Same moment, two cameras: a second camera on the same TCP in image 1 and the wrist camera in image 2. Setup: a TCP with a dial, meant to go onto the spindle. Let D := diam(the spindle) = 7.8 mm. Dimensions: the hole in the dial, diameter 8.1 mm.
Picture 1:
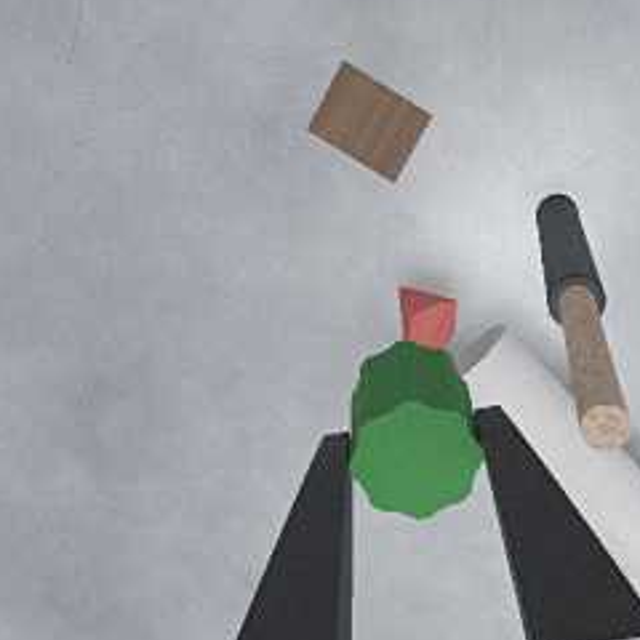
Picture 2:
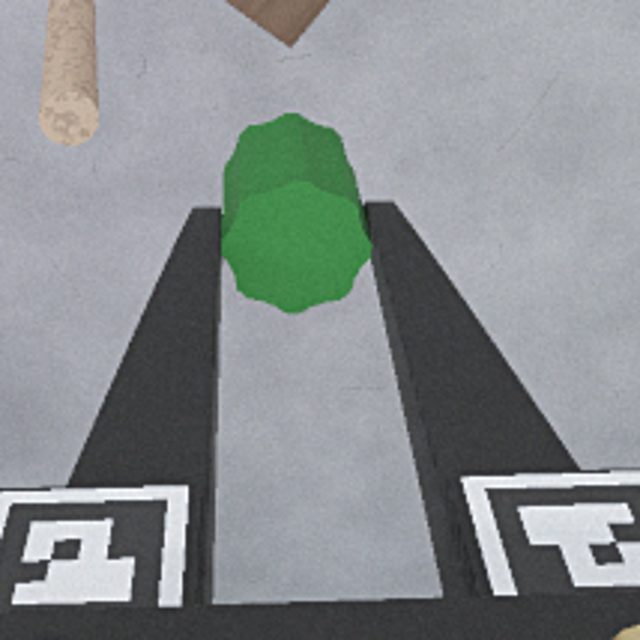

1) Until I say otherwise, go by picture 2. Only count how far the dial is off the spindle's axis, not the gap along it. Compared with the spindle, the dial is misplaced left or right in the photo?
Right

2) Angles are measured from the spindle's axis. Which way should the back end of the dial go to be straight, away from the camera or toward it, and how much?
Away from the camera, 4.3 degrees.

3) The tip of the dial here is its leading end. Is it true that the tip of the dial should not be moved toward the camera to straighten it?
No

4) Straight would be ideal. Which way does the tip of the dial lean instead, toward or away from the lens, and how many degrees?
Away from the lens, 4.3°

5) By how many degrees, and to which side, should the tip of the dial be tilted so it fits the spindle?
6.8° to the left

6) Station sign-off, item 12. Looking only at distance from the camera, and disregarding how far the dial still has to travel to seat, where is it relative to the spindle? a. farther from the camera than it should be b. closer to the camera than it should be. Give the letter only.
a

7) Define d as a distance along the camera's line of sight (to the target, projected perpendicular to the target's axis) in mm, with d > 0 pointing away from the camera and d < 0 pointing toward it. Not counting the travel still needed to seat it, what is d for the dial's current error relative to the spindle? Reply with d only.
13
